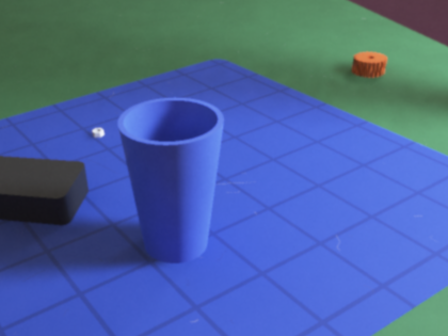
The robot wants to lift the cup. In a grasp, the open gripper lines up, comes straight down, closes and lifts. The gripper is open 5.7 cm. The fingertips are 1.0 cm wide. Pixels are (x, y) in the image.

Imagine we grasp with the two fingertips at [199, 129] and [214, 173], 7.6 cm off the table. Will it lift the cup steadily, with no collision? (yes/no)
no
